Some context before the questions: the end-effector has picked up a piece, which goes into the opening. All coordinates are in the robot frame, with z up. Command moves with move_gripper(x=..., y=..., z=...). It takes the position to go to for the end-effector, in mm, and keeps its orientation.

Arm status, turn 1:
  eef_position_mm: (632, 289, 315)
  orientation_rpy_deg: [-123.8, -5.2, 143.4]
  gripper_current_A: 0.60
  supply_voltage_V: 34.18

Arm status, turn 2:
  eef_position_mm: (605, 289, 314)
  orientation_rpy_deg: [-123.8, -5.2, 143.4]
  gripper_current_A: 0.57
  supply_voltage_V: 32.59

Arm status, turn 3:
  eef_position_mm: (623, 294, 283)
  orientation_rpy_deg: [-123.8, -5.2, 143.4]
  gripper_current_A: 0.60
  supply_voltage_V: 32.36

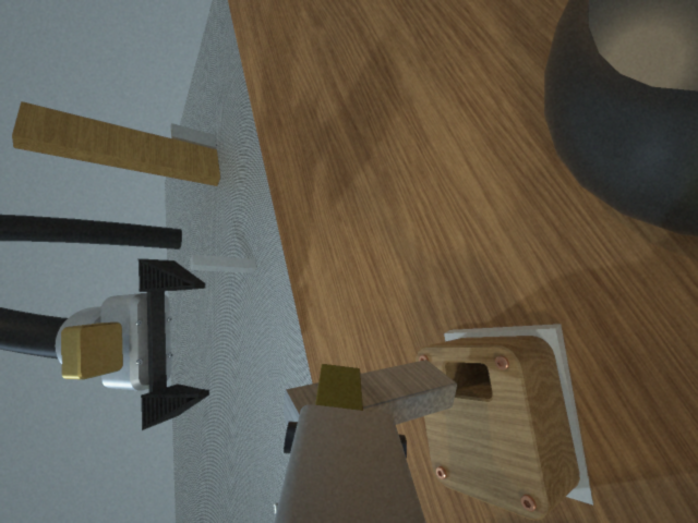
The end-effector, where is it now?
(623, 294, 283)
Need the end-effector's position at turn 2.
(605, 289, 314)
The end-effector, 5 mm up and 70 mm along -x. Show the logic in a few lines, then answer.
Now at (623, 294, 283)
Move by (-70, 0, 5)
x: 623 - 70 = 553
y: 294 + 0 = 294
z: 283 + 5 = 288
Final answer: move_gripper(x=553, y=294, z=288)
